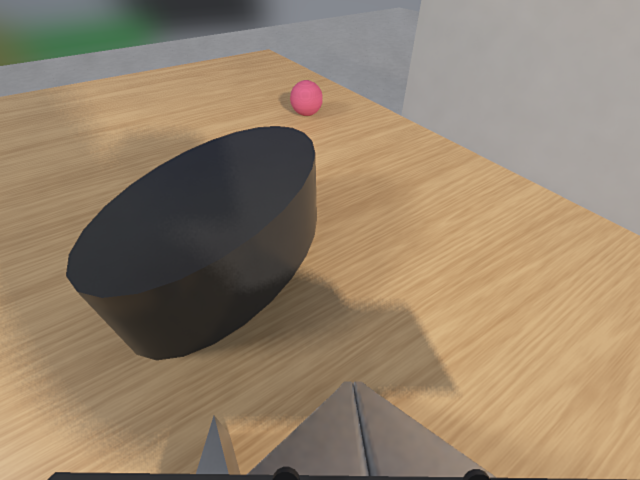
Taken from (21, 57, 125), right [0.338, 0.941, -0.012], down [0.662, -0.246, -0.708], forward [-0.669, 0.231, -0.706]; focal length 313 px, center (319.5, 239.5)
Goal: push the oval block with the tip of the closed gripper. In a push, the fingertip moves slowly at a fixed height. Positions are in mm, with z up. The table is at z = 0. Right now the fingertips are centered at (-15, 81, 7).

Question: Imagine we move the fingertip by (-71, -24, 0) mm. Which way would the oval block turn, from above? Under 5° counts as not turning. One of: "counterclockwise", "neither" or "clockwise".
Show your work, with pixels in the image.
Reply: The push goes from (352, 388) to (249, 264).
In the image, it goes mostly up.
The center of mass is at (226, 223). Projected to the push's height, it's at (232, 244).
The push's line passes through the center of mass.
Pushing up, through the center of mass, slides it with almost no turn.
Answer: neither

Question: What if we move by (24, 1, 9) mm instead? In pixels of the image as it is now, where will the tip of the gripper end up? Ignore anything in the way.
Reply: (392, 455)
